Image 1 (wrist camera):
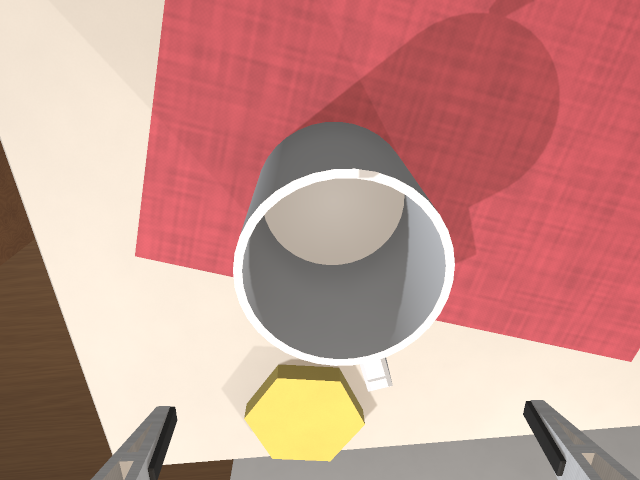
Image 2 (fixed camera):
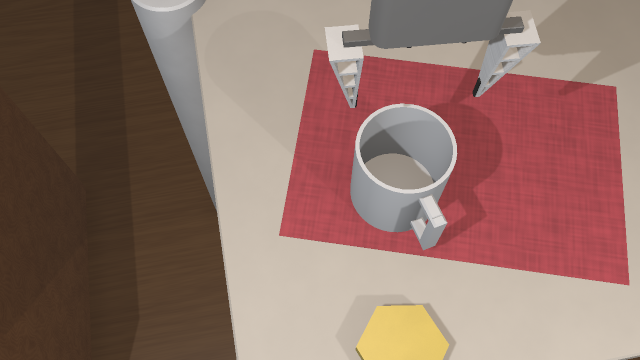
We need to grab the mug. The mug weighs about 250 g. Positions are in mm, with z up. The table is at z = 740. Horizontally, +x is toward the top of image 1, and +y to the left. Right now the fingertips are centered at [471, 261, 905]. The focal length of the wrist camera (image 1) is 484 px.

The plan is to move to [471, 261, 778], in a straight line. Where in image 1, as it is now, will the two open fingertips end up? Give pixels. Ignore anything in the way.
[241, 223] and [418, 221]

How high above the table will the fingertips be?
38 mm

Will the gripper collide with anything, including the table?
Yes.

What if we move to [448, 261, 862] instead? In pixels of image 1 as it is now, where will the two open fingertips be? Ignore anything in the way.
[215, 375] and [463, 372]
